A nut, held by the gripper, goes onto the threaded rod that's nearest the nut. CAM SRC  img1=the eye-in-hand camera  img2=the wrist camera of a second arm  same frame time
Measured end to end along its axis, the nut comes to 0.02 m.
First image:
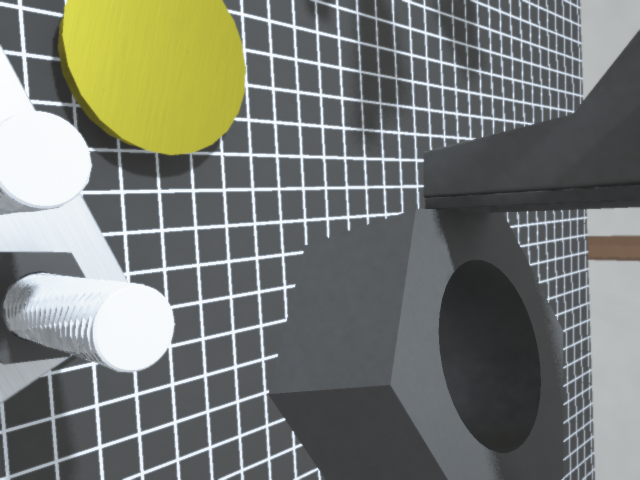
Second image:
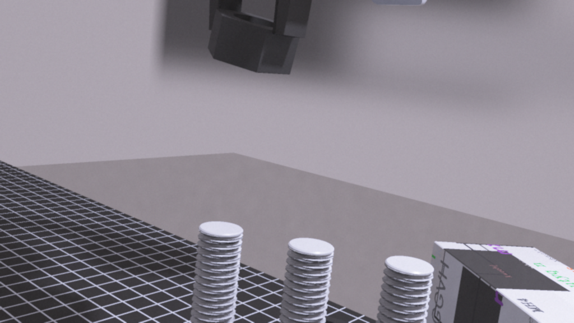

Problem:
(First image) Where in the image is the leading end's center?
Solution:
(376, 365)
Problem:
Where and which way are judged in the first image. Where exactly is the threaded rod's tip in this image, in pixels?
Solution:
(136, 328)
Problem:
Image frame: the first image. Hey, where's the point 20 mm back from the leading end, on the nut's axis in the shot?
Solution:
(491, 352)
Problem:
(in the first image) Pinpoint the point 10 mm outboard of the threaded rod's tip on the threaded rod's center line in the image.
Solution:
(155, 332)
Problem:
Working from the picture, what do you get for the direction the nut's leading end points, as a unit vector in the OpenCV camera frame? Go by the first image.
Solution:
[-0.69, 0.23, 0.68]
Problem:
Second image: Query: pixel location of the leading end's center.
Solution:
(248, 61)
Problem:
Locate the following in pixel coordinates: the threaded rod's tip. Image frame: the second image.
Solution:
(221, 227)
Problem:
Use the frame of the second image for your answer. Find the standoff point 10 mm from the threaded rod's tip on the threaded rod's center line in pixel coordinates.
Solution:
(222, 208)
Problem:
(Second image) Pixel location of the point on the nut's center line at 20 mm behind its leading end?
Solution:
(257, 21)
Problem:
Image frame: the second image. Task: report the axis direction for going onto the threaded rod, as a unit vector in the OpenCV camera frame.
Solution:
[-0.11, 0.98, 0.17]
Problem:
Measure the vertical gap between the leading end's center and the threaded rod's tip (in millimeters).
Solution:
86.3 mm
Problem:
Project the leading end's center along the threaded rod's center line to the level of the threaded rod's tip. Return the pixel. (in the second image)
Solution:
(232, 228)
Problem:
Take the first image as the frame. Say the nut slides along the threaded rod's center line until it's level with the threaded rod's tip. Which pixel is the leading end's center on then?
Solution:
(122, 314)
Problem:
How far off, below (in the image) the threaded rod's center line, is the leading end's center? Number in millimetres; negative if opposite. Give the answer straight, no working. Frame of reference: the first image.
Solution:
-2.8
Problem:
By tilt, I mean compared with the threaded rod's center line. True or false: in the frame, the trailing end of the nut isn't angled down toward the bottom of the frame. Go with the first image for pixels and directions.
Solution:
True
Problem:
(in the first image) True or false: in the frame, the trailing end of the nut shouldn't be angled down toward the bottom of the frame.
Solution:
False
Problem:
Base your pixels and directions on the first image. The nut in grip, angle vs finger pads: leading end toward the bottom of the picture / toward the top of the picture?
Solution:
Down
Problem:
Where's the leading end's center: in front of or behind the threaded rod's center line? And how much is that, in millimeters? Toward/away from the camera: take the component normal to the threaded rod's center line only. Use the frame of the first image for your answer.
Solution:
In front, 4.9 mm
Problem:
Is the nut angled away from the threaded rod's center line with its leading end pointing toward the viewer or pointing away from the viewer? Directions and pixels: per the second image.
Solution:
Away
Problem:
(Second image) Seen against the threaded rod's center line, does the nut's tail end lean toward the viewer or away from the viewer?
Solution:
Toward
